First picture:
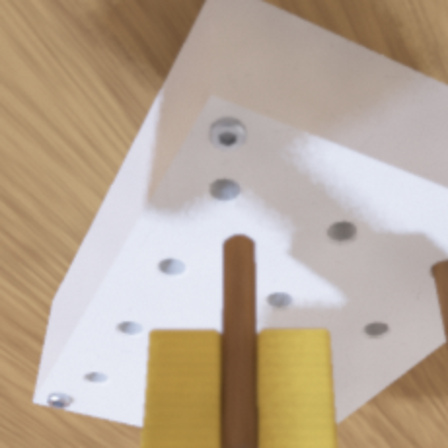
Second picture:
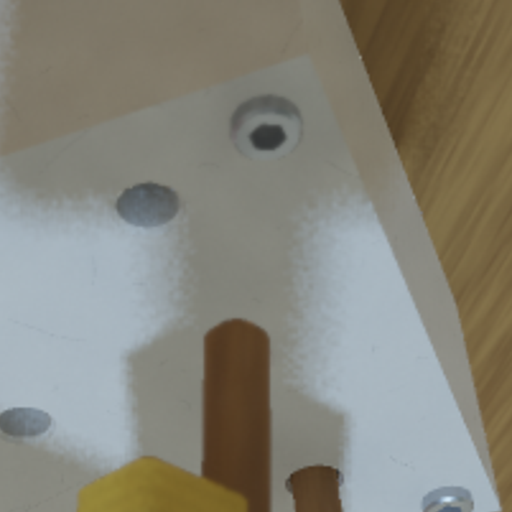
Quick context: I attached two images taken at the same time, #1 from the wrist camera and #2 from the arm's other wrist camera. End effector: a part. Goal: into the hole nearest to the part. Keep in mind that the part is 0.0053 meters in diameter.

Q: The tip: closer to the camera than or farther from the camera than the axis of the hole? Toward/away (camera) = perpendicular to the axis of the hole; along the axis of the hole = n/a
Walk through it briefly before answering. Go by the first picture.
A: The first picture: tip at [239, 239], hole at [224, 192]
The second picture: tip at [236, 330], hole at [148, 210]
Let g be the gap along the axis, d the offset away from the first picture's camera, and s the offset to the right in the first picture
s ≈ 2.6 mm
In the first picture it looks 7.2 mm out along the axis: 0.72 g + 0.7 d - 0.01 s = 7.2
In the second picture it looks 6.5 mm across the axis (right is positive): -0.7 d + 0.71 s = 6.5
Solving: g = 16.5 mm, d = -6.6 mm
Answer: Closer
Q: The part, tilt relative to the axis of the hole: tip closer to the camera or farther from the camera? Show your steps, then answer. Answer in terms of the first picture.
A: Tip at [239, 239]
30 mm back along its center line: [239, 423]
If it were straight, that would be at [237, 411]
The difference has a component of 13.3 px farther from the camera
At about 3.47 px/mm, that's 13.3 / 3.47 = 3.8 mm
Its tail end leans asin(3.8 / 30) = 7° that way, so its tip points closer to the camera
Answer: Closer
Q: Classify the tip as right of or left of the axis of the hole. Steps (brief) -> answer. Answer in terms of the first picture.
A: Tip at [239, 239], hole at [224, 192]
Gap along the axis ≈ 16.5 mm
Pushed straight in, it lands at [240, 165]
Its miss has a component of 15.1 px right
Scale that way ≈ 5.77 px/mm
Offset = 15.1 / 5.77 = 2.6 mm
Answer: Right
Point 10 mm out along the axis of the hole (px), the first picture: [223, 235]
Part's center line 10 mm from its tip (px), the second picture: [236, 439]
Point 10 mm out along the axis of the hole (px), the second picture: [153, 296]
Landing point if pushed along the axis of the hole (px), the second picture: [221, 183]
